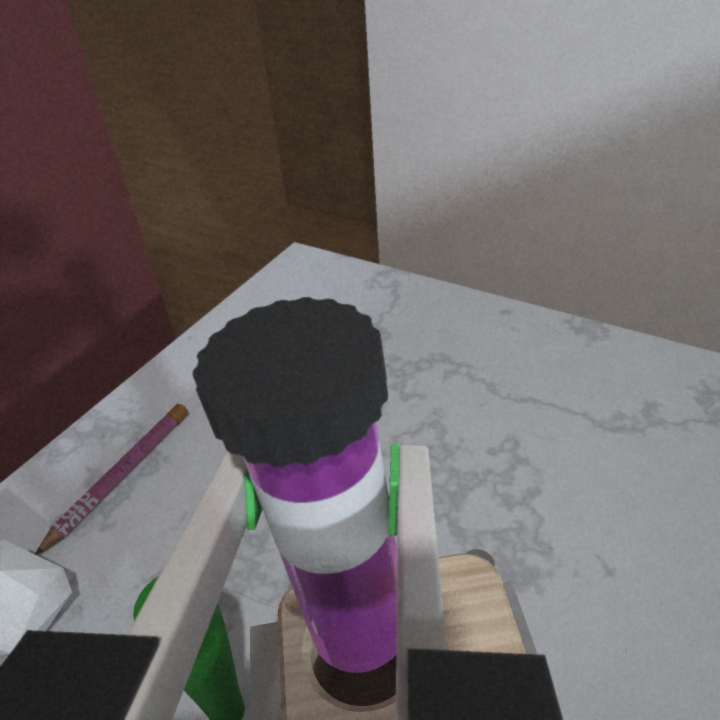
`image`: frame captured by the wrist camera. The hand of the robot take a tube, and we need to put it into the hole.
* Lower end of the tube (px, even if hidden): (360, 624)
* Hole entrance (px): (363, 646)
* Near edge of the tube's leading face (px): (366, 668)
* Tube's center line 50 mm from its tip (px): (324, 493)
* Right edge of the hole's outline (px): (415, 637)
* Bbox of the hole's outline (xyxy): [309, 596, 416, 702]
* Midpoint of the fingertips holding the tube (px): (329, 464)
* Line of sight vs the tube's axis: 28°
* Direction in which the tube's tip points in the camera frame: [0.12, 0.75, 0.65]
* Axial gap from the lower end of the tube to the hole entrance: 10.6 mm
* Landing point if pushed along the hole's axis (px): (363, 645)
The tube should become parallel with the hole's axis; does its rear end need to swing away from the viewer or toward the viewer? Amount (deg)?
Toward, 1°
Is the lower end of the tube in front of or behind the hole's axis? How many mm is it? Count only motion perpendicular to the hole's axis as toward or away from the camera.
Behind, 0.2 mm
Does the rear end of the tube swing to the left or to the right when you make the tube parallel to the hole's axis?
Right
